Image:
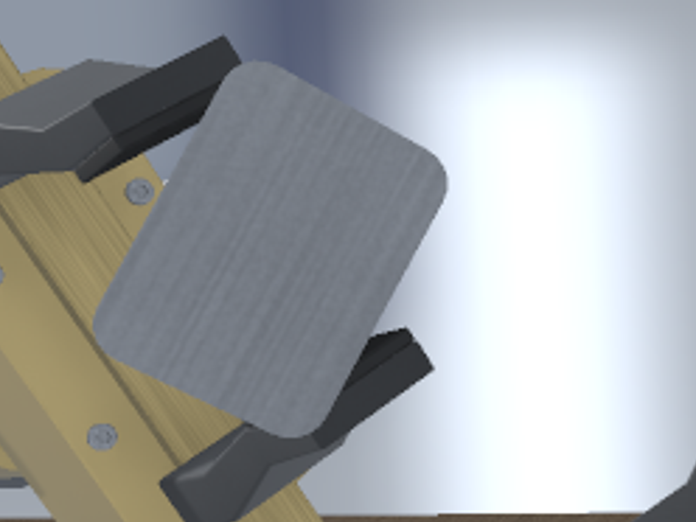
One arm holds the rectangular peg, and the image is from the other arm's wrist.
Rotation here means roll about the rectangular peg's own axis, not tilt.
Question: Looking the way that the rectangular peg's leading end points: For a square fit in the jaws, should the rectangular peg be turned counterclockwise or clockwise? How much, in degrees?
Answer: counterclockwise, 30 deg

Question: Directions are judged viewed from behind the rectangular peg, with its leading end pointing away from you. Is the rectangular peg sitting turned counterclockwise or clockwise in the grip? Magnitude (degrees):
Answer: clockwise, 30 deg

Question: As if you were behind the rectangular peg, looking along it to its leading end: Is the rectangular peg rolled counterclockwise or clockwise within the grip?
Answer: clockwise

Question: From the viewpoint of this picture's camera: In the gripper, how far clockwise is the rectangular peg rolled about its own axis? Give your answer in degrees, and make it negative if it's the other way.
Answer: -30
